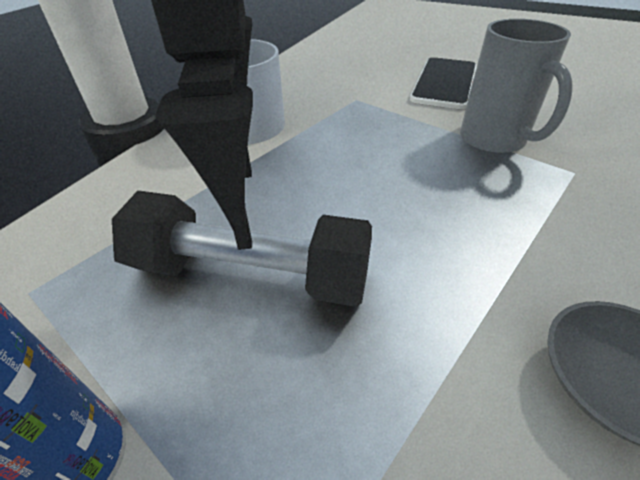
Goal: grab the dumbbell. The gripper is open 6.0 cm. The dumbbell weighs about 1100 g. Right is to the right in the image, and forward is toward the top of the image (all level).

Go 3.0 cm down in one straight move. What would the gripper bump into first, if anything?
Nothing
